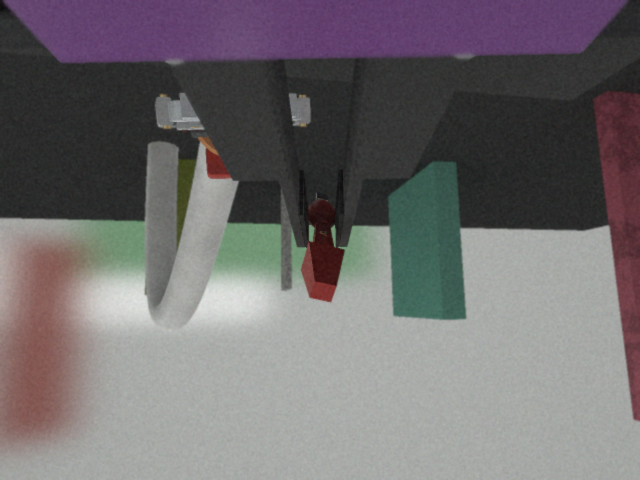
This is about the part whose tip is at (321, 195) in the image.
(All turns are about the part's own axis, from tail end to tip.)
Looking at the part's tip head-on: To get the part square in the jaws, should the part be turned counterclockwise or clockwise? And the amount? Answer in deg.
Clockwise, 16°
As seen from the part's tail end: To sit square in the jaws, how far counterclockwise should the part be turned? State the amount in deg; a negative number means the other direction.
16
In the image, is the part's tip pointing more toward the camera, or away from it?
Away
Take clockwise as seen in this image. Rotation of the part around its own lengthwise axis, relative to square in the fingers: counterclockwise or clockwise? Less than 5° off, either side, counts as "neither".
Clockwise
